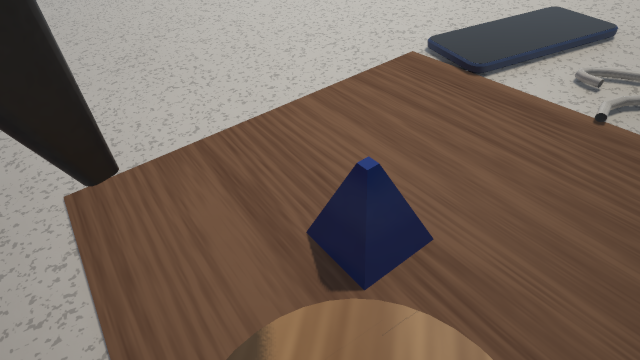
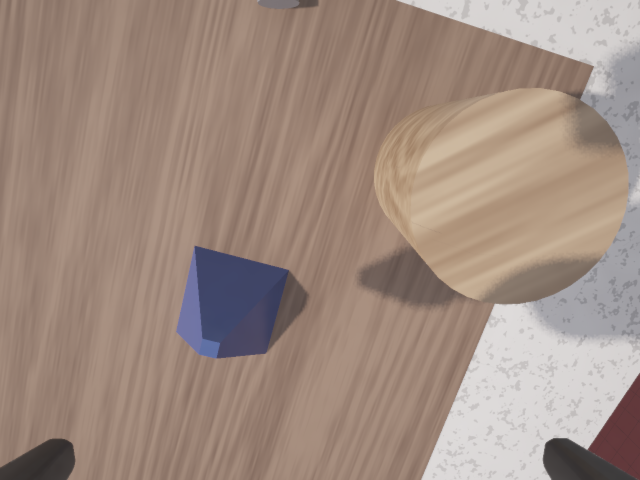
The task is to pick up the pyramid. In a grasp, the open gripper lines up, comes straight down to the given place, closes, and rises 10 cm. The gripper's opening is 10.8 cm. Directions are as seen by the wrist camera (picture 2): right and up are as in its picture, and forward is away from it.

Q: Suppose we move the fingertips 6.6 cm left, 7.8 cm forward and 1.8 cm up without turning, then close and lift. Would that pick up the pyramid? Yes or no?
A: Yes

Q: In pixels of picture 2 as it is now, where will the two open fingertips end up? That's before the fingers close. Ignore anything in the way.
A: (20, 315) and (286, 316)

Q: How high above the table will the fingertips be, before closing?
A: 3.1 cm

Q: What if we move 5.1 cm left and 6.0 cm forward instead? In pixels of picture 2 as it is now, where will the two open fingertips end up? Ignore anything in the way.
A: (25, 373) and (321, 373)

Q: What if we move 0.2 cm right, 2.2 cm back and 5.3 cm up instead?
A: (14, 217) and (618, 222)
